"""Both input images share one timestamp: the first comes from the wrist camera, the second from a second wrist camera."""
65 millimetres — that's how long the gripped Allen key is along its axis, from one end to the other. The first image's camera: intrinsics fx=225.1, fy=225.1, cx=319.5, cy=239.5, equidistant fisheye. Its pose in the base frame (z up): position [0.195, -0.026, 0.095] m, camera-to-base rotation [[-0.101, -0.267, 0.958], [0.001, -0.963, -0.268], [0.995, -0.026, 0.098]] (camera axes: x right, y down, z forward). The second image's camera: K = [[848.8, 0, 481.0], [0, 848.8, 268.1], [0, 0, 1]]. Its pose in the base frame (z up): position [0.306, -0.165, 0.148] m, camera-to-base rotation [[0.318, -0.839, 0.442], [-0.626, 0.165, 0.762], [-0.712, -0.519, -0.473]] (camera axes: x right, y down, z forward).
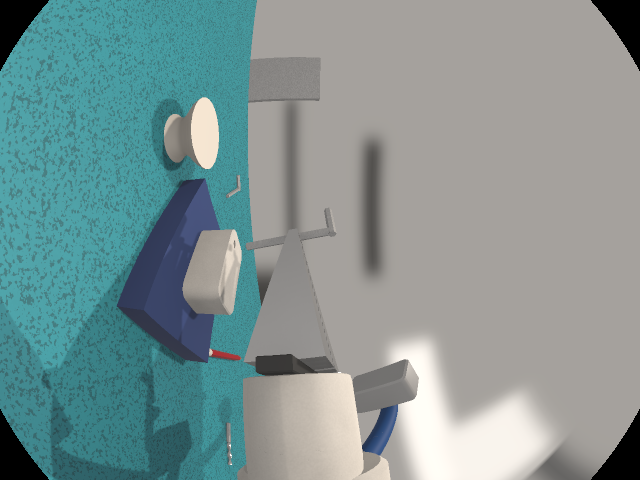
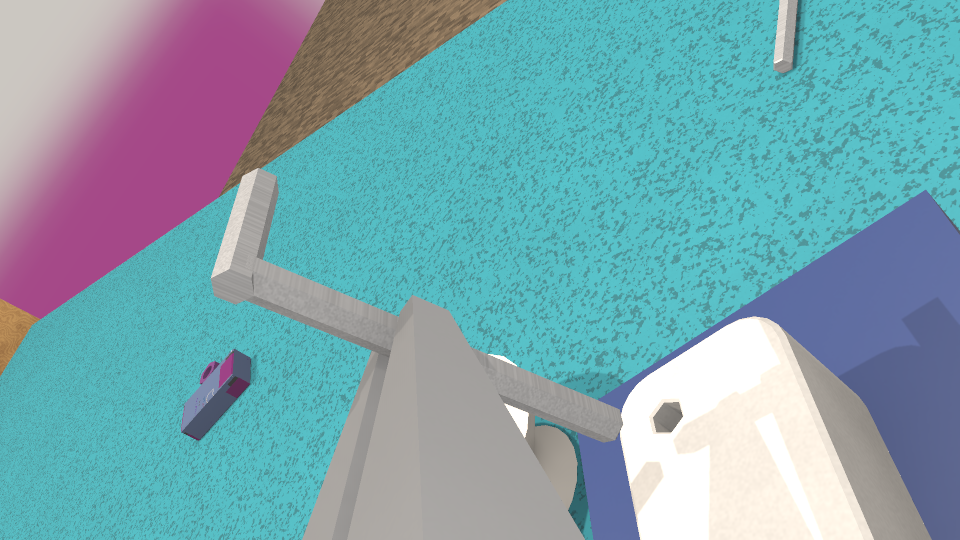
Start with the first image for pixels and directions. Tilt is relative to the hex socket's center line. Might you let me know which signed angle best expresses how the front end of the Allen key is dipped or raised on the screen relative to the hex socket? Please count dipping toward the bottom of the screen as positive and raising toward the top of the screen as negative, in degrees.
+9°
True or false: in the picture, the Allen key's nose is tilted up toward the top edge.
False
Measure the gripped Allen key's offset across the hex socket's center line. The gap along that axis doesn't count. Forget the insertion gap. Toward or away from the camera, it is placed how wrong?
Too much toward the camera
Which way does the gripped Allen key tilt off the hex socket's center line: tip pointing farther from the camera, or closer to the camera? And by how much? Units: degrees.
Farther, 9°
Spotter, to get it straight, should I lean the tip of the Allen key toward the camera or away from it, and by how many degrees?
Toward the camera, 9°
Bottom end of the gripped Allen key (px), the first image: (246, 246)
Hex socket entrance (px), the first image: (234, 244)
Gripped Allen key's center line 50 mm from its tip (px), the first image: (314, 234)
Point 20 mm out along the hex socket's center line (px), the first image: (260, 243)
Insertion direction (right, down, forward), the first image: [-0.99, 0.03, -0.10]
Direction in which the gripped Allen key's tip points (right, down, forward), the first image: [-0.98, 0.18, 0.05]
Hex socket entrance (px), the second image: (666, 416)
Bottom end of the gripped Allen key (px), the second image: (613, 426)
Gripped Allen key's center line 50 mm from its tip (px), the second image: (321, 307)
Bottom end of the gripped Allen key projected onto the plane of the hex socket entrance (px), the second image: (656, 456)
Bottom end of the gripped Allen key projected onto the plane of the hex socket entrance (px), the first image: (232, 247)
